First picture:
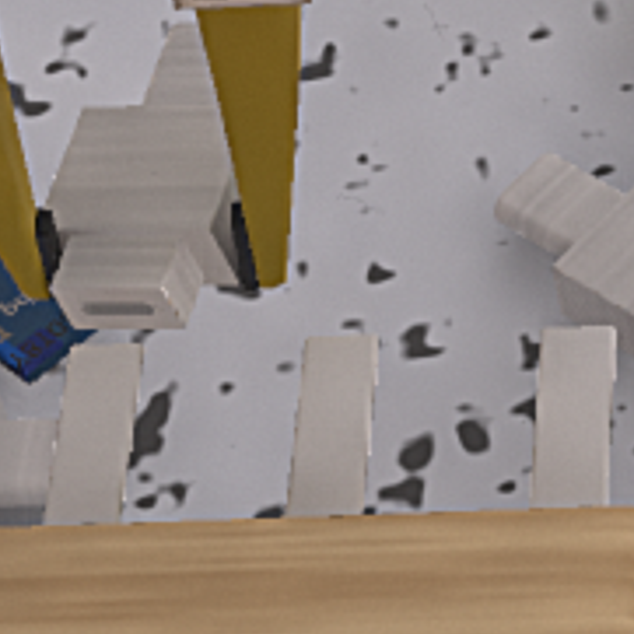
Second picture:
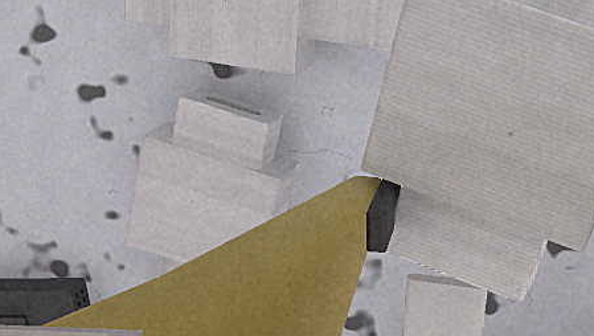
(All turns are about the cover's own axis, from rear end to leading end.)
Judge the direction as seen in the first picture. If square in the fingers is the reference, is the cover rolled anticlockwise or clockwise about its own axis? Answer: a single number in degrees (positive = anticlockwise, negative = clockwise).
13

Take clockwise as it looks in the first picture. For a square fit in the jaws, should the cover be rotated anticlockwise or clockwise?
Clockwise

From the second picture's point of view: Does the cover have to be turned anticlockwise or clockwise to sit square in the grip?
Anticlockwise

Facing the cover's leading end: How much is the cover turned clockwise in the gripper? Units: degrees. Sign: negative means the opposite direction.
-13
